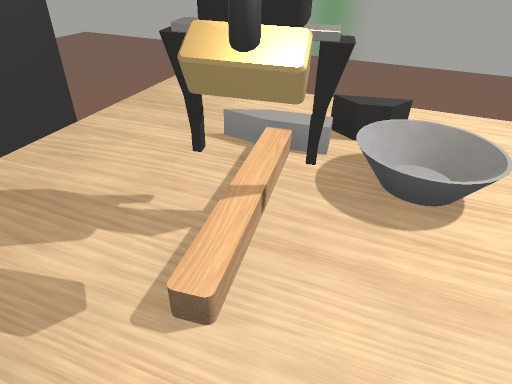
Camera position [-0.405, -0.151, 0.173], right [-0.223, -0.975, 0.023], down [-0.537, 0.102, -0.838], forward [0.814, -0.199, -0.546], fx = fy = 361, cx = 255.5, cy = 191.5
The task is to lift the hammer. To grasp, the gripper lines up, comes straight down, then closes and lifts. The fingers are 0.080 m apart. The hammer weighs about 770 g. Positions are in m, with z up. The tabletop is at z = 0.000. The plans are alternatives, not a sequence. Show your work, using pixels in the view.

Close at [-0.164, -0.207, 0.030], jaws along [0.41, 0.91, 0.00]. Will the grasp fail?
Open fingertips: [204, 166] and [304, 178]
Their height above the table: 0.030 m
Way in: clear.
Between the pads: nothing. They close 0.007 m short of it.
Answer: Yes.

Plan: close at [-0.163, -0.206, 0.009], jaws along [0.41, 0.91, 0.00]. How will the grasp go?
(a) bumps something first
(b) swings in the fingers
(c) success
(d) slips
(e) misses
Open fingertips: [204, 188] and [300, 200]
Their height above the table: 0.009 m
Way in: clear.
The fingers overlap it by 0.014 m from their tips.
Width at the pads: 0.027 m
Once gripped, the pads press on it head-on.
Weight: about 770 g
Center of mass: [282, 135], 0.109 m horizontally from the middle of where it's gripped
That's more twist than the pads can resist.
Answer: b
